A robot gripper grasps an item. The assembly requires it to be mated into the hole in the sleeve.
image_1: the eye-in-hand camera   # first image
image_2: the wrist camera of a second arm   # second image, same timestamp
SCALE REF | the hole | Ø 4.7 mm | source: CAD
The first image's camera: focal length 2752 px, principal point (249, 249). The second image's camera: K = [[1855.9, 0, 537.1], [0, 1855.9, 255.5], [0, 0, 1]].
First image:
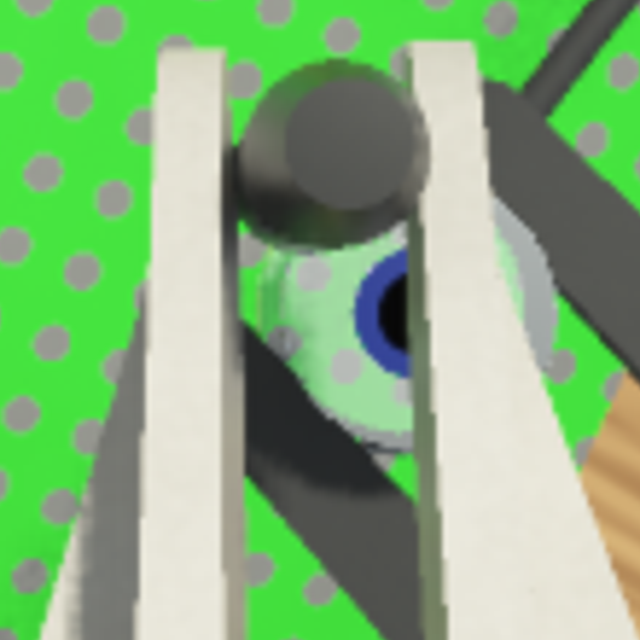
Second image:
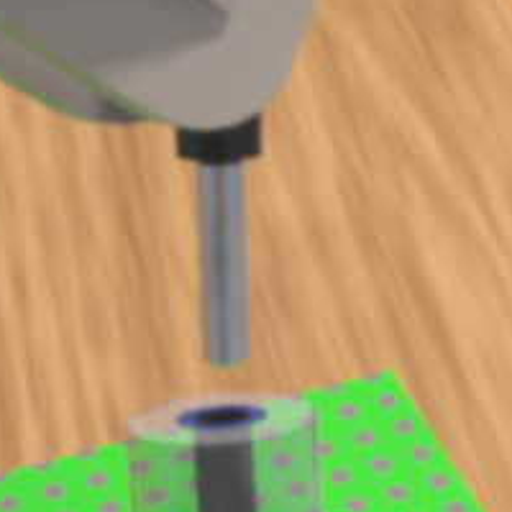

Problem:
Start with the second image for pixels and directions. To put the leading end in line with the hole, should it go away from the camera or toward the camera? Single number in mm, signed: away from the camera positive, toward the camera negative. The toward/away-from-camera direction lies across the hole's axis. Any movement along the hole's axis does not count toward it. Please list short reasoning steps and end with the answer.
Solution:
Leading end at (226, 363), hole at (221, 417)
Gap along the axis ≈ 2.0 mm
Pushed straight in, it lands at (227, 386)
Its miss has a component of 30.2 px away from the camera
Scale that way ≈ 3.06 px/mm
Offset = 30.2 / 3.06 = 9.9 mm
Final answer: -9.9

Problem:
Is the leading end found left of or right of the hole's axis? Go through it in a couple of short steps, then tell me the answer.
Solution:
Leading end at (226, 363), hole at (221, 417)
Gap along the axis ≈ 2.0 mm
Pushed straight in, it lands at (227, 386)
Its miss has a component of 7.8 px right
Scale that way ≈ 12.22 px/mm
Offset = 7.8 / 12.22 = 0.6 mm
Final answer: Right

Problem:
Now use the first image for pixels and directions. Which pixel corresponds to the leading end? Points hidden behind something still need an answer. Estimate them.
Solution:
(287, 192)

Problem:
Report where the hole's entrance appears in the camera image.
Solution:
(420, 313)

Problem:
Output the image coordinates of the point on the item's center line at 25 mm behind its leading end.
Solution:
(311, 174)

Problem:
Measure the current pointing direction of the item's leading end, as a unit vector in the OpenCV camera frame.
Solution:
[-0.03, 0.01, 1.00]

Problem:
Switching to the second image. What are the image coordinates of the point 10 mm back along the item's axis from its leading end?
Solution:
(222, 249)

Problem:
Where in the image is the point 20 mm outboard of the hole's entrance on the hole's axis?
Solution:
(207, 170)

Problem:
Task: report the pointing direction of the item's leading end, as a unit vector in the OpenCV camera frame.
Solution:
[0.00, 0.98, 0.20]

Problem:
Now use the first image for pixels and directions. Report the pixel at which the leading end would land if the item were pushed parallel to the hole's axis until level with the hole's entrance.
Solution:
(287, 193)

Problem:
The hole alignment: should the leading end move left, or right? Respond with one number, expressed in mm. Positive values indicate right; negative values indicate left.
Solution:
7.3

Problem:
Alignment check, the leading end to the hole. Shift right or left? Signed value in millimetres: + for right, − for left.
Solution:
7.3
